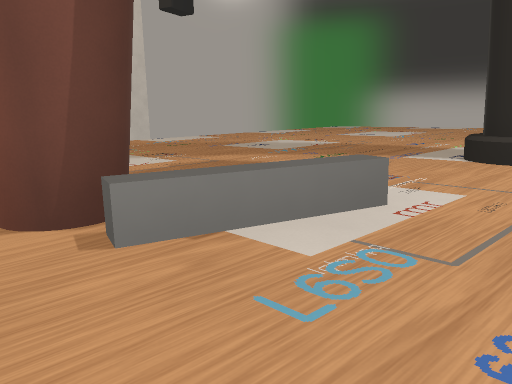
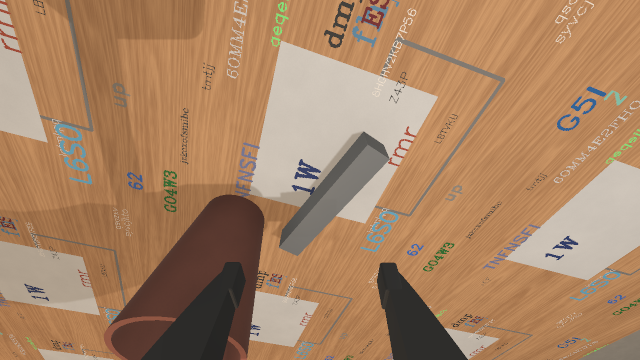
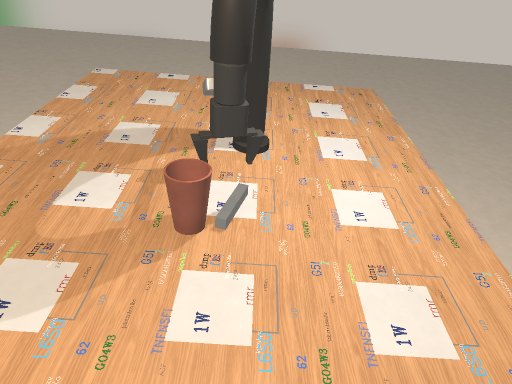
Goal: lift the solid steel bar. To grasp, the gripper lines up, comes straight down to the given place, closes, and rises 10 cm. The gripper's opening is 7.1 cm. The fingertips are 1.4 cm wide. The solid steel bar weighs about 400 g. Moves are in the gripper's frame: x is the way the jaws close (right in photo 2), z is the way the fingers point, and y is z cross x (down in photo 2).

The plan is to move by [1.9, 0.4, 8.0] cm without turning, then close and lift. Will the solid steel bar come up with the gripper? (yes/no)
yes

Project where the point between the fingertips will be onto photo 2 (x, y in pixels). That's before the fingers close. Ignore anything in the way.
[339, 189]

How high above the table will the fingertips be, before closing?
0.9 cm

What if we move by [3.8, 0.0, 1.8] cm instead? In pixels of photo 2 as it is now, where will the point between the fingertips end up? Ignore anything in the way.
[377, 245]

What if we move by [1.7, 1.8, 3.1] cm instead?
[339, 249]

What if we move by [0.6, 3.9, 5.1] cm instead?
[323, 247]

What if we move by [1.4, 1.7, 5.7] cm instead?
[334, 220]

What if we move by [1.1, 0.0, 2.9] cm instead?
[330, 231]

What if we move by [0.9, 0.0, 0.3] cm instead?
[327, 267]

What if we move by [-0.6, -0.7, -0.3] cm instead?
[297, 269]
